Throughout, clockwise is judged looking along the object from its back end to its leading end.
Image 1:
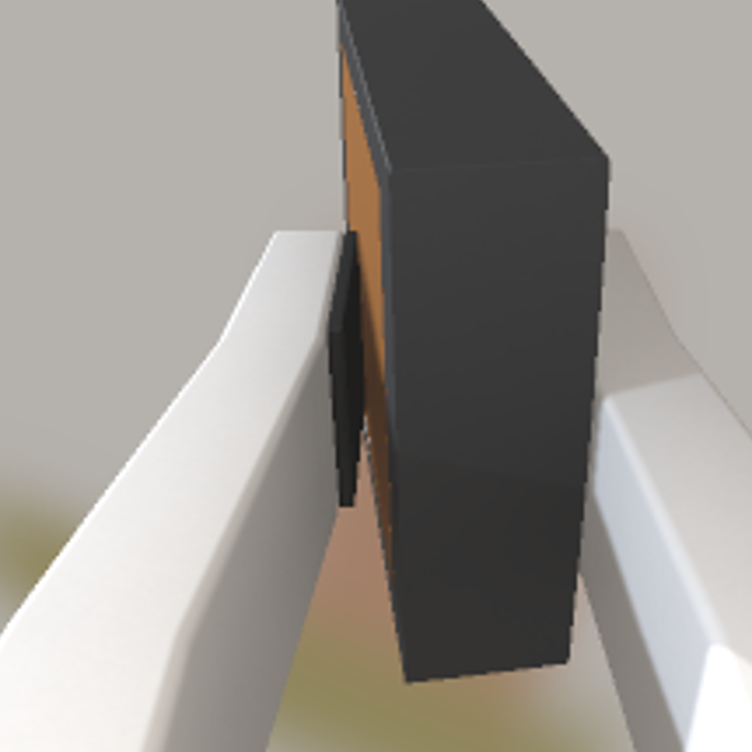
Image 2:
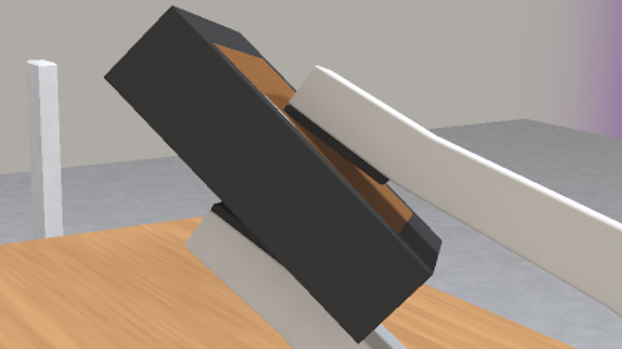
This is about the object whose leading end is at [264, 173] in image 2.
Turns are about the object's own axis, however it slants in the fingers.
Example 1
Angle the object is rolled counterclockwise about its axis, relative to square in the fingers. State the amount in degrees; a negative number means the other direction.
9

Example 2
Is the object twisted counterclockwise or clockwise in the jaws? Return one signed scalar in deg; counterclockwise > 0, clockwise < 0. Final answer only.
9

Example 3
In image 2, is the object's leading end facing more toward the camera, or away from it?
toward
